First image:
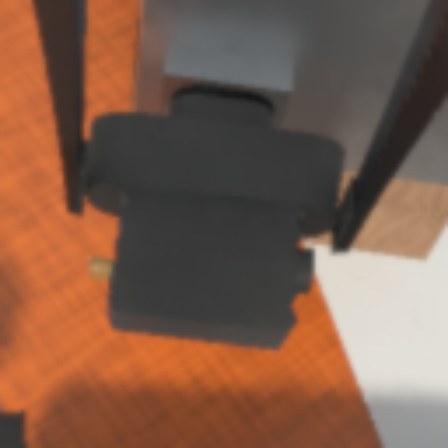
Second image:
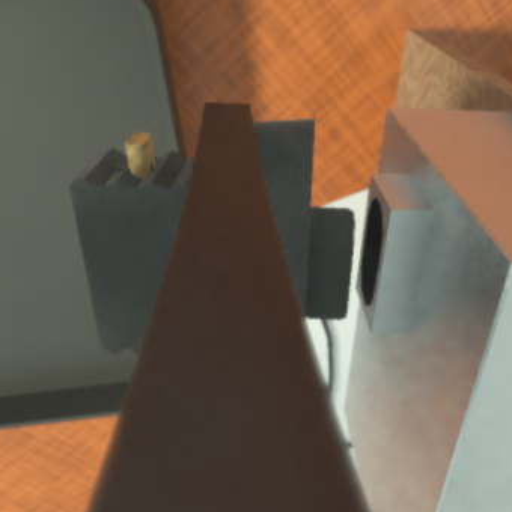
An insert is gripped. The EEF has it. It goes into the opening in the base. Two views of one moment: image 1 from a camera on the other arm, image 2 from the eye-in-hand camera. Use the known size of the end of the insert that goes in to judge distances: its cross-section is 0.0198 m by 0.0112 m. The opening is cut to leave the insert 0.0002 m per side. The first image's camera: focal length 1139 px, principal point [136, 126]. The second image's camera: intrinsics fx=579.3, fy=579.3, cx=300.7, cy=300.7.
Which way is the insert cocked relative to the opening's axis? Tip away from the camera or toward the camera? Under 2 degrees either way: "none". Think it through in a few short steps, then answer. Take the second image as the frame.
If it were straight, the insert would be seen about 78° from end-on
It's seen about 86° from end-on
Its back end leans 86 - 78 = 8° away from the camera, so its tip points toward the camera
=> toward
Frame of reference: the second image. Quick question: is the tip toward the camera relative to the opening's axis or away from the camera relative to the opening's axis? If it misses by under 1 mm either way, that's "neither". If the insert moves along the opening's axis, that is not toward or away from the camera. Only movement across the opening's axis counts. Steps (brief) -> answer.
The second image: tip at [349, 266], opening at [370, 253]
The first image: tip at [220, 110], opening at [223, 105]
Let g be the gap along the axis, d the offset away from the second image's camera, and s the offset downward in the second image
s ≈ 2.1 mm
In the second image it looks 3.5 mm out along the axis: 0.97 g + 0.24 d = 3.5
In the first image it looks -0.4 mm across the axis (right is positive): 0.45 d + 0.89 s = -0.4
Solving: g = 4.9 mm, d = -5.0 mm
=> toward
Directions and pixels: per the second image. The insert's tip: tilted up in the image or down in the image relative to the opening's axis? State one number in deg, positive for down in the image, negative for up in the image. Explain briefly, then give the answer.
Tip at [349, 266]
30 mm back along its center line: [170, 257]
If it were straight, that would be at [166, 265]
The difference has a component of 8.7 px up in the image
At about 6.1 px/mm, that's 8.7 / 6.1 = 1.4 mm
Its back end leans asin(1.4 / 30) = 3° that way, so its tip points down in the image
=> 3
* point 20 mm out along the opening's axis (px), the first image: [212, 195]
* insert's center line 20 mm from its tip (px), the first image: [210, 210]
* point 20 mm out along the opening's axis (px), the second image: [257, 253]
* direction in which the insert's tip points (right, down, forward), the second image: [1.00, 0.05, -0.01]
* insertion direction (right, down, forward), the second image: [0.99, -0.01, 0.12]
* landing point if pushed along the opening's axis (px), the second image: [378, 266]
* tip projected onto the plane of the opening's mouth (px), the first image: [222, 88]
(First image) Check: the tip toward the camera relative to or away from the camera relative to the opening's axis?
toward
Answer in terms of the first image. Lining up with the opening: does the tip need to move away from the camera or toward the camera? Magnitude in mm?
5.5 mm away
